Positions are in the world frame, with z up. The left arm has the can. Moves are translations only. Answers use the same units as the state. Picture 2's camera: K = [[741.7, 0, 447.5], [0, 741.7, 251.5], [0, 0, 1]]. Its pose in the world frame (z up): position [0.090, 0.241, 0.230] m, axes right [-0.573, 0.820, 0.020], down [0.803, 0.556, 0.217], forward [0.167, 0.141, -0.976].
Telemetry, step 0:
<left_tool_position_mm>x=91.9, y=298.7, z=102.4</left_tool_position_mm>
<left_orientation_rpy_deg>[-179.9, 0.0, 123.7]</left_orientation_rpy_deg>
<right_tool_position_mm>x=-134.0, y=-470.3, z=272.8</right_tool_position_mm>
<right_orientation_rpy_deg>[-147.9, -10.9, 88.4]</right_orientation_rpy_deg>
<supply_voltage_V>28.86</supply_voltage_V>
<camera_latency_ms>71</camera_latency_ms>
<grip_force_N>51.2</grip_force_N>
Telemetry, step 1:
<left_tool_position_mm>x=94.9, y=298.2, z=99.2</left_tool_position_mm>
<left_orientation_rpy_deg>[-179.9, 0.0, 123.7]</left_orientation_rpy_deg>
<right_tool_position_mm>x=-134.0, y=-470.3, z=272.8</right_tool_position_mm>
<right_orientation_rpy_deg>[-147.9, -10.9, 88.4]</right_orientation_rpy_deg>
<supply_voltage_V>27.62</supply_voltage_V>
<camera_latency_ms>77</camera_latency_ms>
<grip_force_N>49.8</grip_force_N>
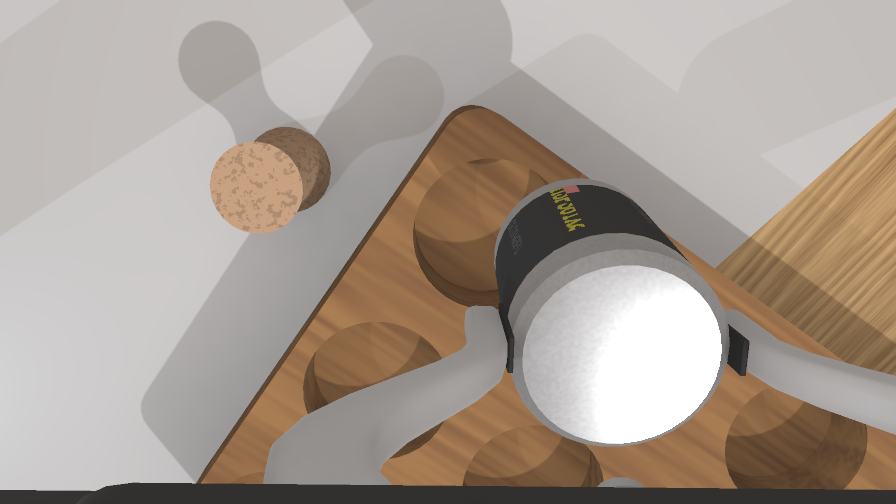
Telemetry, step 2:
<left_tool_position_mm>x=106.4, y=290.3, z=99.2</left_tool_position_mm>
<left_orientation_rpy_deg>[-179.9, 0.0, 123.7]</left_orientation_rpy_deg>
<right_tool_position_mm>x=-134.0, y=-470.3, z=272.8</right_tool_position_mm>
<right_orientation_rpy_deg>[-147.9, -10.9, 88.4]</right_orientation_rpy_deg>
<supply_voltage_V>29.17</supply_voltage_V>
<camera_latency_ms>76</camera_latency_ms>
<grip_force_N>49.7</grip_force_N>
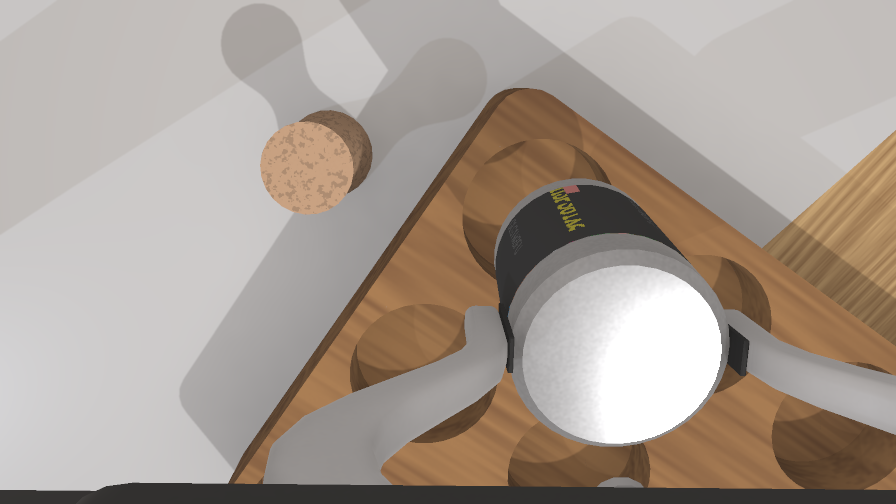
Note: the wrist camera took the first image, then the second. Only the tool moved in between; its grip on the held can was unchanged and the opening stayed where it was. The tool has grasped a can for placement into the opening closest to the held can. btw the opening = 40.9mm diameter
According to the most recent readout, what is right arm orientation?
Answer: [-147.9, -10.9, 88.4]
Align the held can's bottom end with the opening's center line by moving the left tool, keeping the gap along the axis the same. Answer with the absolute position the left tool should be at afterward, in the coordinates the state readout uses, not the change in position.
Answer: x=105.4, y=284.5, z=99.2
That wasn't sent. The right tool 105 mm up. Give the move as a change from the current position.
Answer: x=0.0, y=0.0, z=105.0
